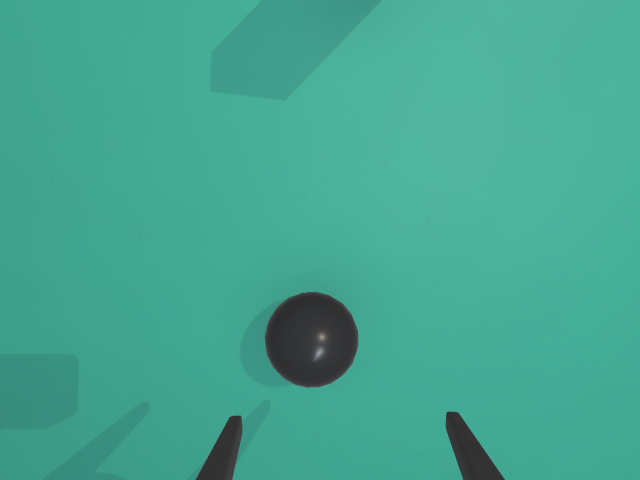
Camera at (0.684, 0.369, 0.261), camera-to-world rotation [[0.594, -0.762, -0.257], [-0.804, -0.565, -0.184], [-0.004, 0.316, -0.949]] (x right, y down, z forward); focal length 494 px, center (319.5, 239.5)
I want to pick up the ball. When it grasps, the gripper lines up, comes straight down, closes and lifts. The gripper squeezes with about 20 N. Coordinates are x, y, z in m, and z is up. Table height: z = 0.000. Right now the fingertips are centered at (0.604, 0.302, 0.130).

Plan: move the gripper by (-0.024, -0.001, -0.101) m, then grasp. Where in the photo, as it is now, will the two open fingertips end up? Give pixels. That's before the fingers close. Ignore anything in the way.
(247, 326) and (370, 324)

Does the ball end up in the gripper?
Yes
